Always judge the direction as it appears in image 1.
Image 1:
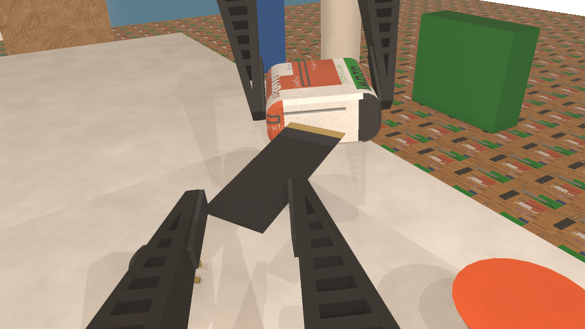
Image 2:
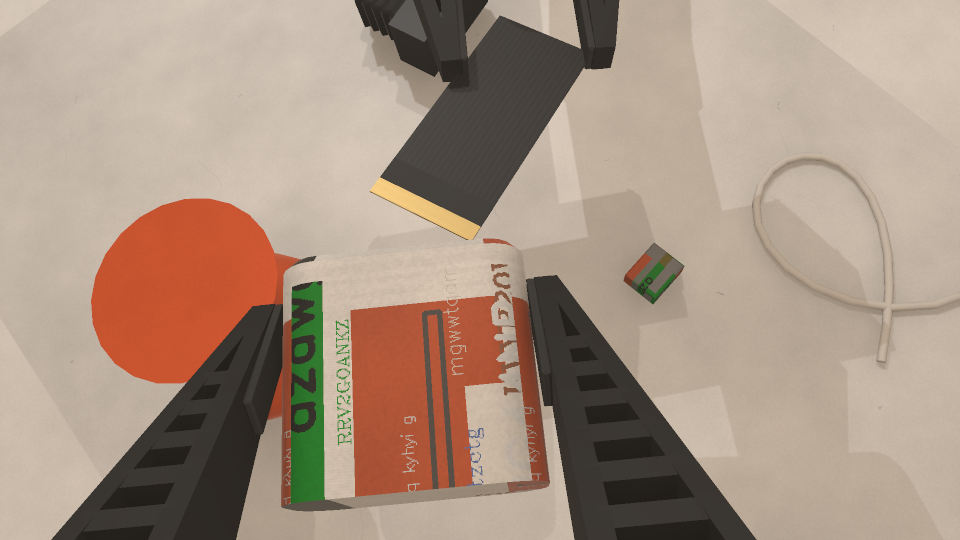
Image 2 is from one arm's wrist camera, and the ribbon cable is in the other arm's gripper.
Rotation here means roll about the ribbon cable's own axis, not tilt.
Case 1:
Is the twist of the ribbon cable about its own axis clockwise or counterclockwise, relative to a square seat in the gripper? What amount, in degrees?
2 degrees counterclockwise
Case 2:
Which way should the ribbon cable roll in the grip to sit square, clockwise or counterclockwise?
clockwise
